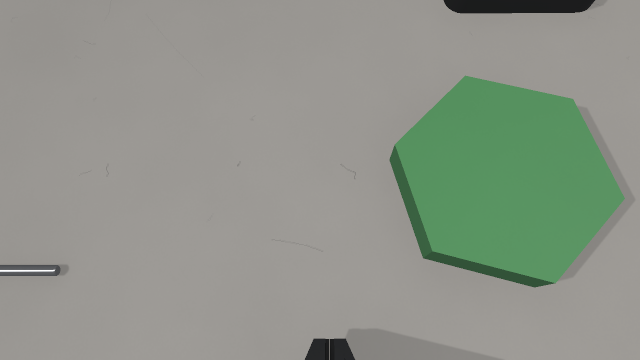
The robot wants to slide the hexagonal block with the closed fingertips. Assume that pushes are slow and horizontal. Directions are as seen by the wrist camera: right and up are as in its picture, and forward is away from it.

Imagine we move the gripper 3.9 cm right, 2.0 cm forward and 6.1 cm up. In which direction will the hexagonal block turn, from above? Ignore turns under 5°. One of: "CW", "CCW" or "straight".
CW
